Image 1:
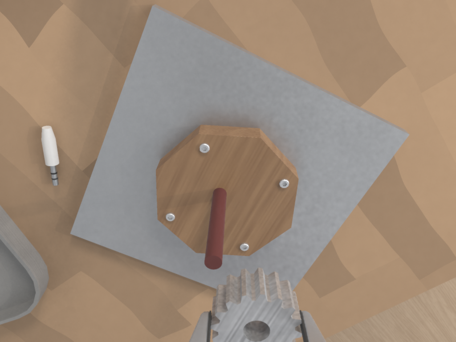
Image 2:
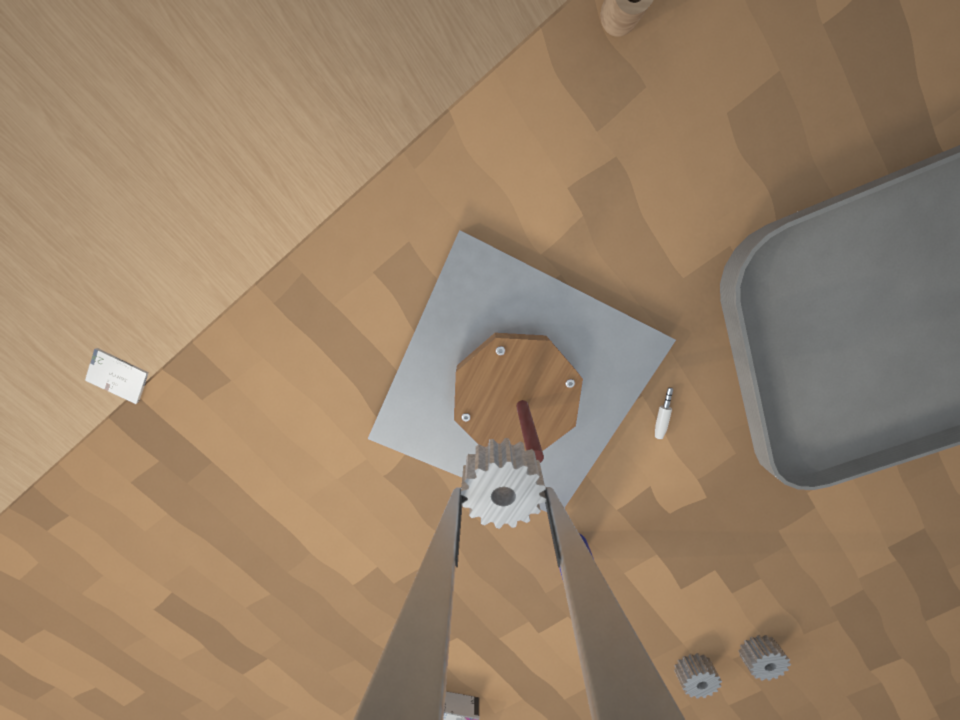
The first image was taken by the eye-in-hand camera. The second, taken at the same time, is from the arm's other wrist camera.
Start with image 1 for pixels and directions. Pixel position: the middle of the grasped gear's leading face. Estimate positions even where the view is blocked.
(254, 302)

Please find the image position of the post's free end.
(213, 262)

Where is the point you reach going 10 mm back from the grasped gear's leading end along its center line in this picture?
(255, 321)

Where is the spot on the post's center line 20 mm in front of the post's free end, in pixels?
(209, 298)

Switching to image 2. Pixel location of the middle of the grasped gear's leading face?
(501, 470)

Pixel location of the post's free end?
(535, 457)

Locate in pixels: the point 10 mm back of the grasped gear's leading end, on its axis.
(502, 488)

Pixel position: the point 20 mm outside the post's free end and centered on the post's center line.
(543, 485)

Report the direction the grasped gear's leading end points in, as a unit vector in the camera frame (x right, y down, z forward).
[0.01, -0.39, 0.92]

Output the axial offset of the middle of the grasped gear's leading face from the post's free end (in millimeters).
16.7

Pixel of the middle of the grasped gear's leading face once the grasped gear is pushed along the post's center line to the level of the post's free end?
(499, 448)

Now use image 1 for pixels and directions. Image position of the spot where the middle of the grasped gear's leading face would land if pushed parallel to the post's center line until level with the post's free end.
(253, 271)

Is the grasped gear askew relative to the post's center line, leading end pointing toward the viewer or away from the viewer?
Away

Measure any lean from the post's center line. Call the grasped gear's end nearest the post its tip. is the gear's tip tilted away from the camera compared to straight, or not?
yes

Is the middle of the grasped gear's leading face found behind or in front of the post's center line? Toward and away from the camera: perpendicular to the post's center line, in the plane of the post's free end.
Behind

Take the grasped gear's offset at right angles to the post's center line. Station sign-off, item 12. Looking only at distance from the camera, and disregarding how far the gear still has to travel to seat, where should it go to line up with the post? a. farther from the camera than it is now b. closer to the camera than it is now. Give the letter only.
b

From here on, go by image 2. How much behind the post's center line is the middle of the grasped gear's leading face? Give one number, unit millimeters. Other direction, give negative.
-7.6
